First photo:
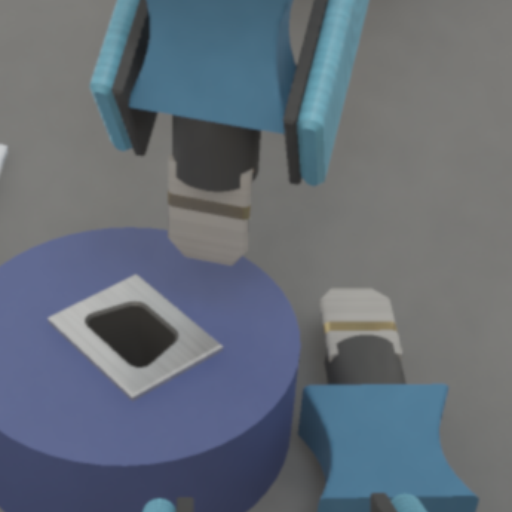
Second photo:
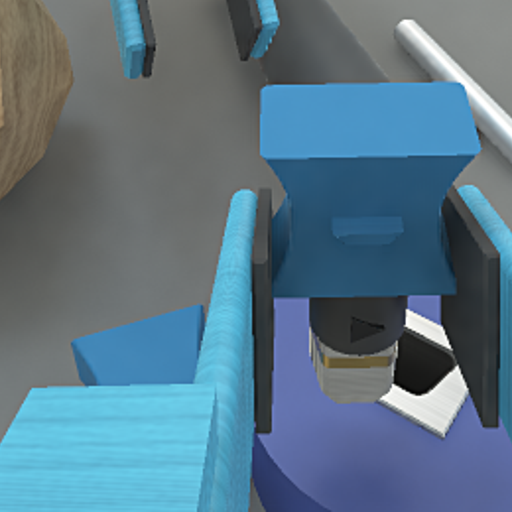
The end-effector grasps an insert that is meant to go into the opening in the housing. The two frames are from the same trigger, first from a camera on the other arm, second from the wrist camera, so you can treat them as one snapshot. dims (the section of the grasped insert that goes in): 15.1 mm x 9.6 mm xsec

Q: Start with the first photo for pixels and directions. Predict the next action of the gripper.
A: Turn the insert 34° clockwise, as seen from its top. Move the insert 14.5 mm left and 9.8 mm toward the camera. Then guide it straight in.
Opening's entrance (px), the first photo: x=134, y=330
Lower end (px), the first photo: x=212, y=251
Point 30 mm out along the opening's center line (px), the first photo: x=131, y=201
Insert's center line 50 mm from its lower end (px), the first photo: x=221, y=6
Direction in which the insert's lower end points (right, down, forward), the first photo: [-0.03, 0.75, 0.67]
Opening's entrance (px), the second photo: x=405, y=357
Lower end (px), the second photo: x=354, y=386
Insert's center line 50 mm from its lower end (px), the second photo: x=363, y=176
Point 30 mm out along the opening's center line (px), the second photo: x=415, y=251
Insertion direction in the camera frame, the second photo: [0.00, 0.81, 0.58]
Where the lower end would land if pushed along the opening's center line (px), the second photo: x=352, y=424
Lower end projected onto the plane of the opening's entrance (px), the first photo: x=210, y=296
